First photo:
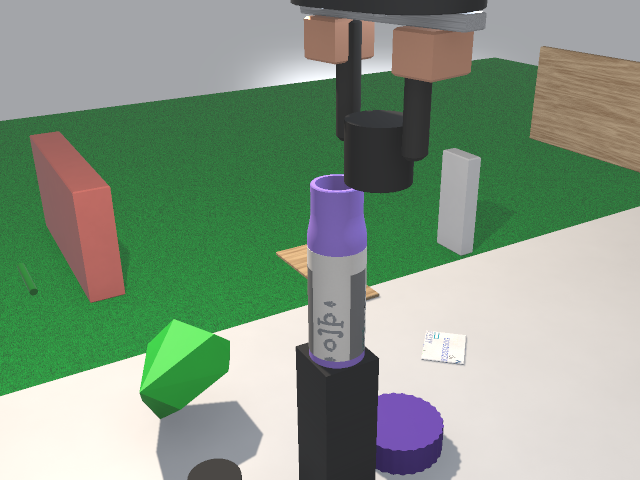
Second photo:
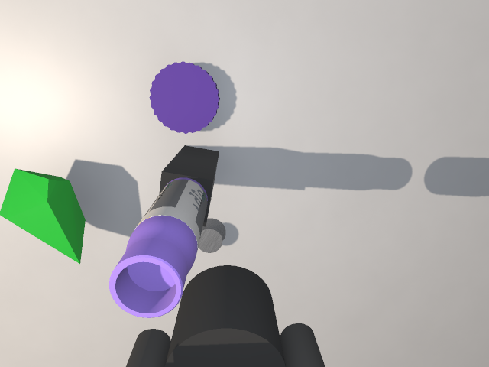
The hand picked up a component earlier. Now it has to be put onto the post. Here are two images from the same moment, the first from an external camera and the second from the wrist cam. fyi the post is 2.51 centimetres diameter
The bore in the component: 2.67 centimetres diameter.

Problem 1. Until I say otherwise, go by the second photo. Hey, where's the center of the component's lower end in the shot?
(226, 305)

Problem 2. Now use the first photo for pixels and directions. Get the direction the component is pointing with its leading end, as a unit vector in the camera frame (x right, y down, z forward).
[0.01, 0.91, 0.41]

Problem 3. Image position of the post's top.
(337, 182)

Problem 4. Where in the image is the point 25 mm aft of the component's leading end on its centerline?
(379, 124)

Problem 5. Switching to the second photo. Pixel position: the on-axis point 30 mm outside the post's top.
(115, 359)

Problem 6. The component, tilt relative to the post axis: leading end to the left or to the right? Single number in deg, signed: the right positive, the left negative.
0

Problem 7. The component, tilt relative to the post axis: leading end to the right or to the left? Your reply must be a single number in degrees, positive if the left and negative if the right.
0

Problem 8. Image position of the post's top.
(145, 288)

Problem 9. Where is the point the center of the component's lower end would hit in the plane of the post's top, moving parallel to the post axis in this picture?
(227, 289)

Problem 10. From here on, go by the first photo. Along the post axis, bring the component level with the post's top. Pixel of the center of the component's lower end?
(377, 199)

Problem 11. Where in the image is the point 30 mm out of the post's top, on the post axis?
(337, 119)

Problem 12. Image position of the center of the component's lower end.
(378, 181)

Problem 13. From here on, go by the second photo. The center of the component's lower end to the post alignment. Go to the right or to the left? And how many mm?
Left, 27.4 mm

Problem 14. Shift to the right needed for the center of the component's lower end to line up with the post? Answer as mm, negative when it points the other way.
-27.4

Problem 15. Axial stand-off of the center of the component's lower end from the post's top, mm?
8.3 mm

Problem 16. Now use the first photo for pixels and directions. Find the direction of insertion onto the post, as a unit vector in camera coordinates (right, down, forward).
[0.01, 0.91, 0.41]

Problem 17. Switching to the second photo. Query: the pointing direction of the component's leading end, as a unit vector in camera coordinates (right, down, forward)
[-0.04, -0.30, 0.95]
